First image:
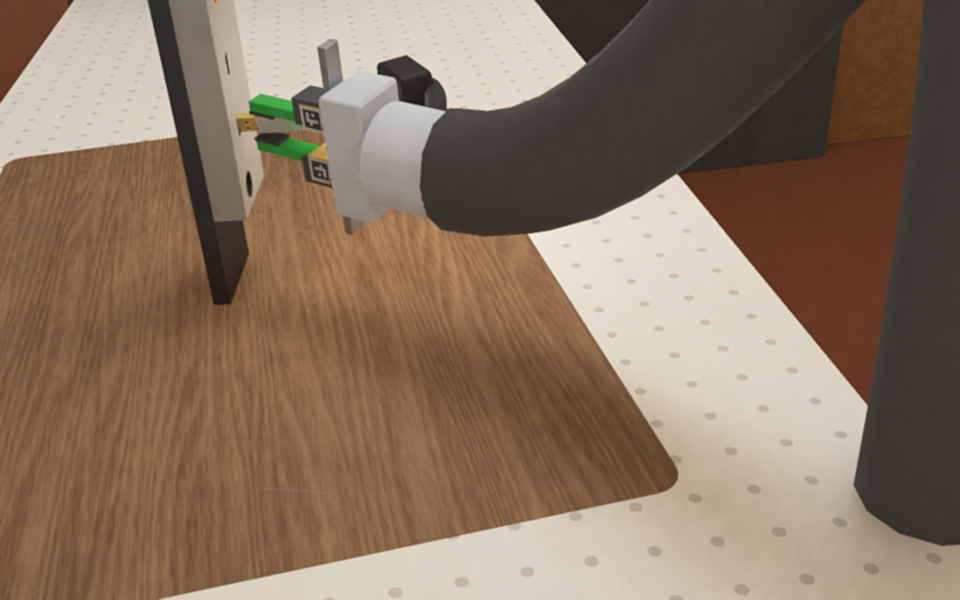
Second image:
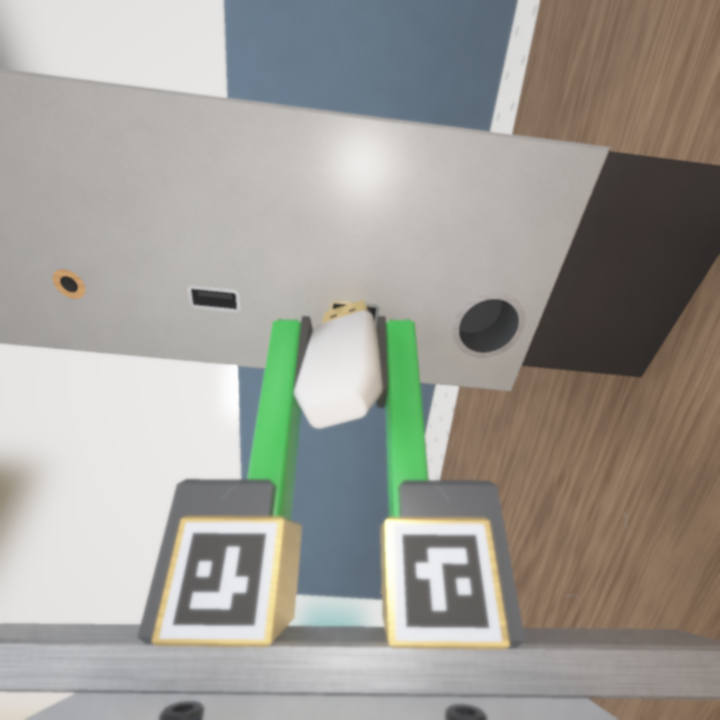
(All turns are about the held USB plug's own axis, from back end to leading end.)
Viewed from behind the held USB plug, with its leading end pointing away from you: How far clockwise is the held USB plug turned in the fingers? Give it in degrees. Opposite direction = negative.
-19
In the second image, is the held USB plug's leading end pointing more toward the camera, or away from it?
Away
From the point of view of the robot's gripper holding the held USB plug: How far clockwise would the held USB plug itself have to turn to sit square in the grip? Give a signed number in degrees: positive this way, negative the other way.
19
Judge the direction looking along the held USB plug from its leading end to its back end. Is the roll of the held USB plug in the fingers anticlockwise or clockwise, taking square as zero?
Clockwise
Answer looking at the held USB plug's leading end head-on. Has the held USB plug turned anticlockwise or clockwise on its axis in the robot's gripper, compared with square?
Clockwise
